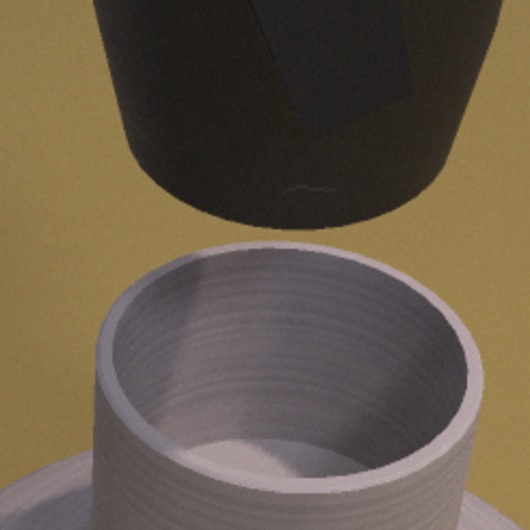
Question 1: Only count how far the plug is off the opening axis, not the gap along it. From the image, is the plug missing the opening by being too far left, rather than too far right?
Yes
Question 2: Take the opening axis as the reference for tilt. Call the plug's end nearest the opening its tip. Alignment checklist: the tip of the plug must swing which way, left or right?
left
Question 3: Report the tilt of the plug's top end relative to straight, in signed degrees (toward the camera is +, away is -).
+4°
